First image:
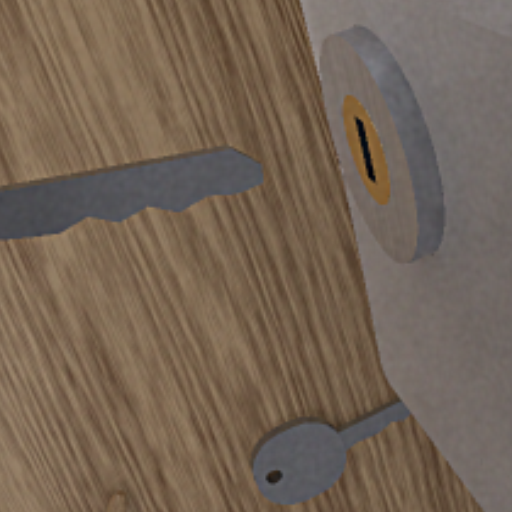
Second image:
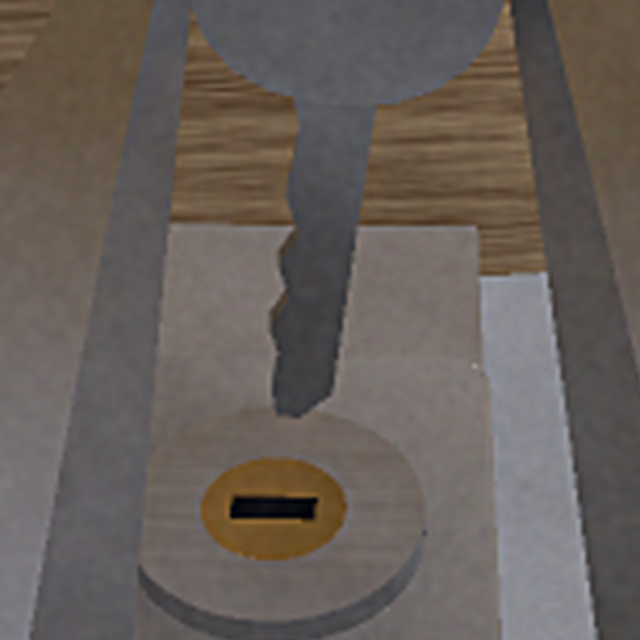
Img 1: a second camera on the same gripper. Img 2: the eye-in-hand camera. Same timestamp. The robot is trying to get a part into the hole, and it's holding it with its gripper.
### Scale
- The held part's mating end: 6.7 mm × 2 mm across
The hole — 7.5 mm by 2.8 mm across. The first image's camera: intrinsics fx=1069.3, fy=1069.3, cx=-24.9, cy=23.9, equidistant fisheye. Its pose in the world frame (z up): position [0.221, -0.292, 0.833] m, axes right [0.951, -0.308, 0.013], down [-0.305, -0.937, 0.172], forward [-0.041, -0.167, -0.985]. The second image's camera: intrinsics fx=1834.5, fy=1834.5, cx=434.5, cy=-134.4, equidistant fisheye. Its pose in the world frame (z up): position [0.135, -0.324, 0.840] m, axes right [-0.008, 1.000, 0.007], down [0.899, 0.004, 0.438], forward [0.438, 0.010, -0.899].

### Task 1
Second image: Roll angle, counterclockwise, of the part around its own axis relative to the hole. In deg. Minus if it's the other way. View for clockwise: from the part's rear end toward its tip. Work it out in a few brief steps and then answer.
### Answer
Across its tip, its midline runs from (276, 407) to (300, 409)
Matched to the hole, that would run from (276, 407) to (300, 410)
So it's rolled about 2° counterclockwise
So: 2
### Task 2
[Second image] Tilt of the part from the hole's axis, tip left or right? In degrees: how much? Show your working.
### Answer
Tip at (288, 408)
30 mm back along its center line: (328, 111)
If it were straight, that would be at (273, 110)
The difference has a component of 55.0 px right
At about 13.53 px/mm, that's 55.0 / 13.53 = 4.1 mm
Its rear end leans asin(4.1 / 30) = 8° that way, so its tip points left
So: 8° left
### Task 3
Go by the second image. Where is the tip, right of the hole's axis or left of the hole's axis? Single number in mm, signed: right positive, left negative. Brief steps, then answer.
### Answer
Tip at (288, 408), hole at (273, 508)
Gap along the axis ≈ 12.1 mm
Pushed straight in, it lands at (293, 508)
Its miss has a component of 20.2 px right
Scale that way ≈ 11.48 px/mm
Offset = 20.2 / 11.48 = 1.8 mm
So: 1.8
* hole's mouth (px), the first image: (366, 150)
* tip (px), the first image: (260, 171)
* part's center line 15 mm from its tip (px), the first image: (123, 197)
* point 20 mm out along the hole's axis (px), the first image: (194, 209)
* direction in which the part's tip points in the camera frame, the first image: [0.98, -0.17, -0.03]
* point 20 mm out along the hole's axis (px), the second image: (262, 336)
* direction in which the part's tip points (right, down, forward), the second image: [-0.14, 0.90, 0.42]
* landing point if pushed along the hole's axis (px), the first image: (362, 135)
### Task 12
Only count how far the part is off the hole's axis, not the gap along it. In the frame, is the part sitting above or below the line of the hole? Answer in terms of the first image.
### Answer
Above
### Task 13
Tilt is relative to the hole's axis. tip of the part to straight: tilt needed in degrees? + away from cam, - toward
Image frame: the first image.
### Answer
-2°
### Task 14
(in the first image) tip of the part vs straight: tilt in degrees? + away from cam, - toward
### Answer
+2°
